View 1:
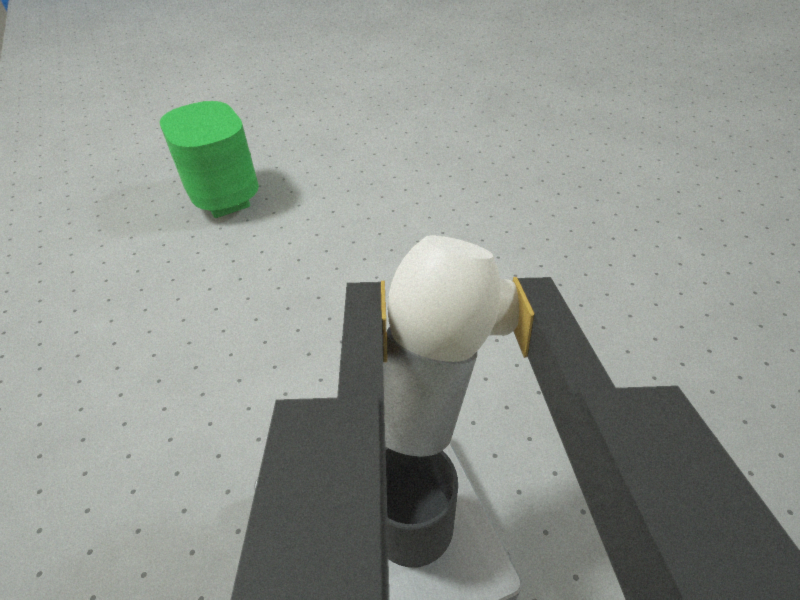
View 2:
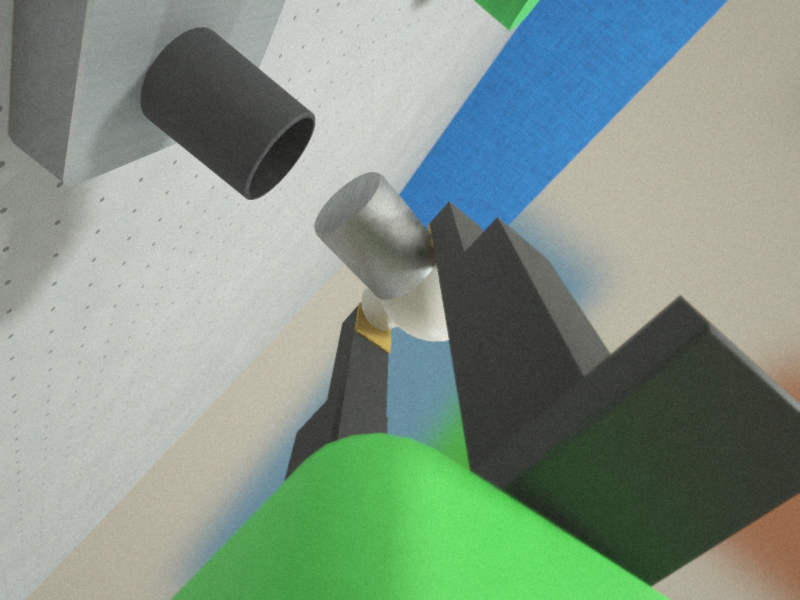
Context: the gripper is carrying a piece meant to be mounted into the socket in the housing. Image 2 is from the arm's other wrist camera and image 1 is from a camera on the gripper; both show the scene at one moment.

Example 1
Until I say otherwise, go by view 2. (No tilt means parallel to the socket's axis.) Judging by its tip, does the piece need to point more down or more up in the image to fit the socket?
down
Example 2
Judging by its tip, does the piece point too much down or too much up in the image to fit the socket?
up
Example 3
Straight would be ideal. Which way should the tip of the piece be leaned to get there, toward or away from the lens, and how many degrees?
Away from the lens, 29°
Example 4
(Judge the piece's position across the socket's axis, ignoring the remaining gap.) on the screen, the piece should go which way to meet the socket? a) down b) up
a
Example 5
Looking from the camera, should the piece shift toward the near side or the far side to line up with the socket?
Near side
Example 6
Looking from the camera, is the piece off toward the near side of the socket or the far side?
Far side
